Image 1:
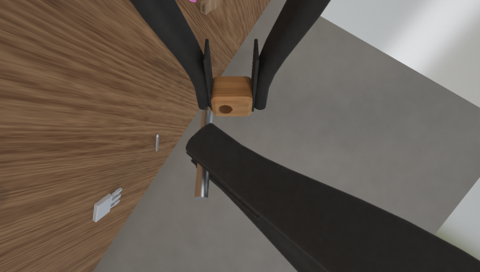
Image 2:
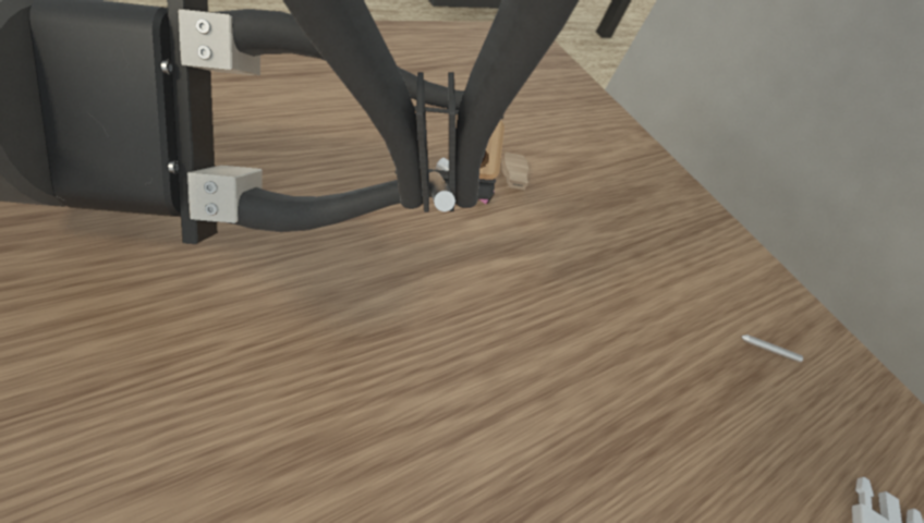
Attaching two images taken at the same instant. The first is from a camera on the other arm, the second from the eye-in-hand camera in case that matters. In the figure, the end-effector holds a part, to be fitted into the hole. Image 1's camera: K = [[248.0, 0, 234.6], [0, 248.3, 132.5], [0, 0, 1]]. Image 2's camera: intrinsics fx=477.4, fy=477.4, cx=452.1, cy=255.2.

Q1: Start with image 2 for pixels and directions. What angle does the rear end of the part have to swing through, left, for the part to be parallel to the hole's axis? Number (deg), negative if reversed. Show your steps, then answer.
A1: Leading end at [433, 178]
30 mm back along its center line: [440, 193]
If it were straight, that would be at [431, 191]
The difference has a component of 9.2 px right
At about 3.49 px/mm, that's 9.2 / 3.49 = 2.6 mm
Its rear end leans asin(2.6 / 30) = 5° that way, so its leading end points left
Final answer: +5
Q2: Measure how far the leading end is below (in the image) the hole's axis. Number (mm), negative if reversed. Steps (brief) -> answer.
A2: Leading end at [433, 178], hole at [479, 158]
Gap along the axis ≈ 10.9 mm
Pushed straight in, it lands at [434, 174]
Its miss has a component of 16.2 px down in the image
Scale that way ≈ 2.75 px/mm
Offset = 16.2 / 2.75 = 5.9 mm
Final answer: +5.9
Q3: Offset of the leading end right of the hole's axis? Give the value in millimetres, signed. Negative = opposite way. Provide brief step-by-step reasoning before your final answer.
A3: Leading end at [433, 178], hole at [479, 158]
Gap along the axis ≈ 10.9 mm
Pushed straight in, it lands at [434, 174]
Its miss has a component of 44.9 px left
Scale that way ≈ 2.72 px/mm
Offset = 44.9 / 2.72 = 16.5 mm
Final answer: -16.5
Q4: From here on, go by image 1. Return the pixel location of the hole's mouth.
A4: [225, 109]
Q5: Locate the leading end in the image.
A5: [207, 107]
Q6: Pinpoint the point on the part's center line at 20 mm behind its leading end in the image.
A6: [205, 146]
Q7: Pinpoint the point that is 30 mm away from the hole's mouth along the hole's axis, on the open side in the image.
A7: [224, 159]
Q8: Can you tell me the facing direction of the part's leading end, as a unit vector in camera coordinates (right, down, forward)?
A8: [0.01, -0.89, 0.46]
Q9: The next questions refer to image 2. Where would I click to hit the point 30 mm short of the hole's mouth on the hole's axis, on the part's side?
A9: [486, 166]
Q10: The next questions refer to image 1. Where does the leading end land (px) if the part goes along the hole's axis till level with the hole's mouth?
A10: [209, 89]
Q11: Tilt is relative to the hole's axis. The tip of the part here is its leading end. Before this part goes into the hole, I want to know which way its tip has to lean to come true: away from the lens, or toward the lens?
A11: Away from the lens
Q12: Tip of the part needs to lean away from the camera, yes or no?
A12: Yes
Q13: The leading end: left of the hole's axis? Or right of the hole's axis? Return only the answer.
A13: left
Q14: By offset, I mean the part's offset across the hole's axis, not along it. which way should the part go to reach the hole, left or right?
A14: right
